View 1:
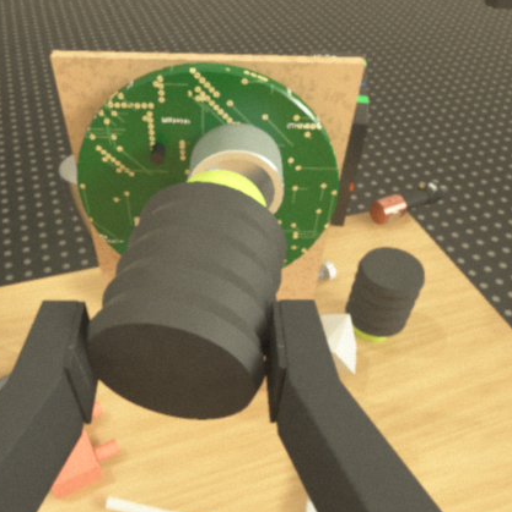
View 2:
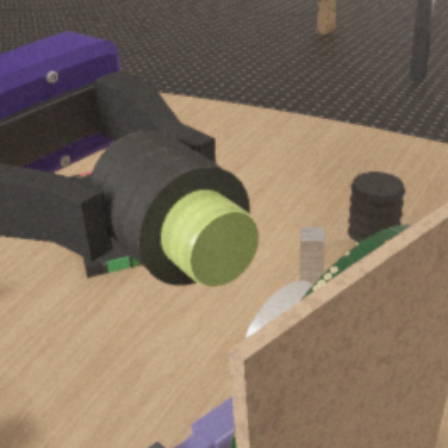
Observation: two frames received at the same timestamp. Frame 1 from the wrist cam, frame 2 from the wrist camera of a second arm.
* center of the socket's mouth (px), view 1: (235, 193)
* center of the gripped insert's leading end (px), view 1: (223, 205)
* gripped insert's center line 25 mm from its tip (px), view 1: (203, 268)
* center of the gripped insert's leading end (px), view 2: (225, 250)
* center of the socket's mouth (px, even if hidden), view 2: (281, 333)
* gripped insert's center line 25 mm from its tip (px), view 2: (181, 216)
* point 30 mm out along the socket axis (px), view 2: (207, 288)
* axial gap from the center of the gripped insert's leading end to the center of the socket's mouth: 25.1 mm
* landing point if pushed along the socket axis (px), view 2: (290, 286)
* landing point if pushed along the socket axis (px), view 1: (225, 155)
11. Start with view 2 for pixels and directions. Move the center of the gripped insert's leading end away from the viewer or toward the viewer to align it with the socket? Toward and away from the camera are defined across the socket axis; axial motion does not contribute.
away
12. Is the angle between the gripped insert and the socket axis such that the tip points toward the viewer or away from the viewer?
toward
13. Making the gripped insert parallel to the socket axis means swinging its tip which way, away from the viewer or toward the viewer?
away
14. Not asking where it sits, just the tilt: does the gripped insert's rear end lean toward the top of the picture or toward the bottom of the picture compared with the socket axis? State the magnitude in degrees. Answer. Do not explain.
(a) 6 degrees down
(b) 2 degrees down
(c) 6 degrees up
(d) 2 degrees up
c
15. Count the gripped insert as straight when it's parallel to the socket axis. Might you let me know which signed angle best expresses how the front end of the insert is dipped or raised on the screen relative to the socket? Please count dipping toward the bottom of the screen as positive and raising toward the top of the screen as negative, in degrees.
+6°
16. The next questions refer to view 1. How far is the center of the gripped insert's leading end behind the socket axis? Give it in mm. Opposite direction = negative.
-14.1
